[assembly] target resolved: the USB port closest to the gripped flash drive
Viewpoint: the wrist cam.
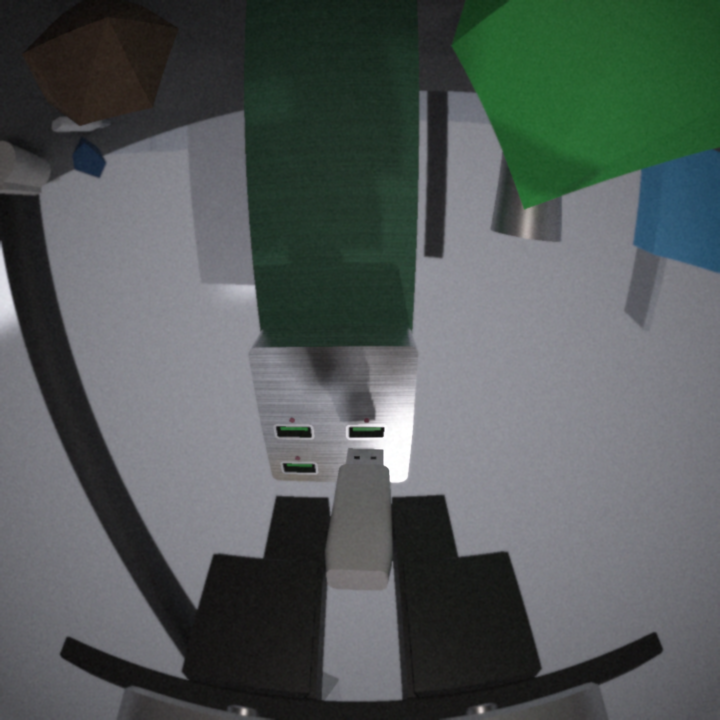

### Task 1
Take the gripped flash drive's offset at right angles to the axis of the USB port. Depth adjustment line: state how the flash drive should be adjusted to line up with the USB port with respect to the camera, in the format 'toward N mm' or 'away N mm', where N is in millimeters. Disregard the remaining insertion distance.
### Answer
toward 2.5 mm
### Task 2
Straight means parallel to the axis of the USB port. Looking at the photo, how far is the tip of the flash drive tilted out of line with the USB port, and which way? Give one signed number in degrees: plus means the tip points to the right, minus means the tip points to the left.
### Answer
3°
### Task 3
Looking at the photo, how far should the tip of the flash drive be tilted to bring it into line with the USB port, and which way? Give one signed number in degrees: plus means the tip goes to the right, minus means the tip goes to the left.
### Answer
-3°
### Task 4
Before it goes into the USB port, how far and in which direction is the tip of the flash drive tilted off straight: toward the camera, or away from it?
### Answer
9° away from the camera
